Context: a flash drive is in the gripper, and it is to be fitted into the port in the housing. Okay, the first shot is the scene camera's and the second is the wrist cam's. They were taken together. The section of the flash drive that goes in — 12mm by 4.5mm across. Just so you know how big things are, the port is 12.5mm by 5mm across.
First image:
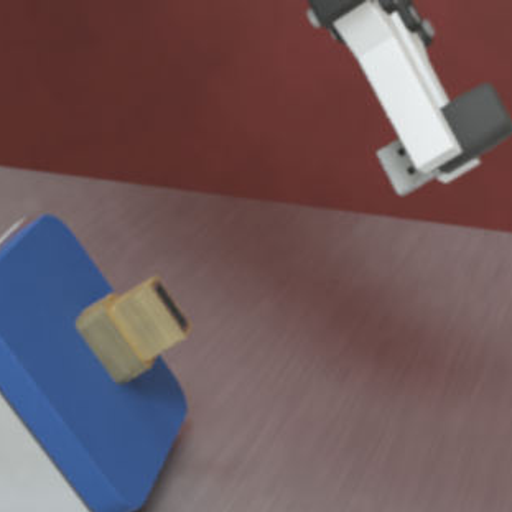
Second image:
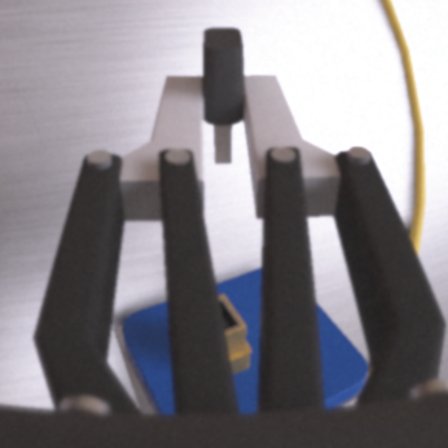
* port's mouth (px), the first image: (171, 306)
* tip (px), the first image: (389, 174)
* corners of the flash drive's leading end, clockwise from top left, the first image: (375, 152), (381, 154), (402, 196), (397, 194)
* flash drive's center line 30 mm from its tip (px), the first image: (494, 111)
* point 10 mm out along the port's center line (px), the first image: (202, 287)
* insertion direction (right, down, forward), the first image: [-0.84, 0.46, 0.29]
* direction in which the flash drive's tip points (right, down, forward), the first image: [-0.84, 0.46, 0.29]
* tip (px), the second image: (222, 151)
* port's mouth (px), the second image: (223, 314)
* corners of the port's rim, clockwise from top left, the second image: (208, 304), (221, 299), (238, 324), (225, 330)
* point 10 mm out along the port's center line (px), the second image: (223, 295)
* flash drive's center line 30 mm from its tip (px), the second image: (223, 45)
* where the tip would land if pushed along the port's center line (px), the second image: (220, 316)
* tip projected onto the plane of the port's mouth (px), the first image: (172, 304)
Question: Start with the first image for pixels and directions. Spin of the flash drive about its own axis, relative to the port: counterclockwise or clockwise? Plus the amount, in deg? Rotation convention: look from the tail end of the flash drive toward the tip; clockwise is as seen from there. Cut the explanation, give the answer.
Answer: clockwise, 25.0°
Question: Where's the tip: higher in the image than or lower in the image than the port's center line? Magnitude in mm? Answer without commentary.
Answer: higher, 0.2 mm
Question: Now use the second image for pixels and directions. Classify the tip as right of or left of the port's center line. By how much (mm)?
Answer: left, 1.0 mm
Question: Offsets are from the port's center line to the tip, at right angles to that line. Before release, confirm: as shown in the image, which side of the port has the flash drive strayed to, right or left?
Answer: Left
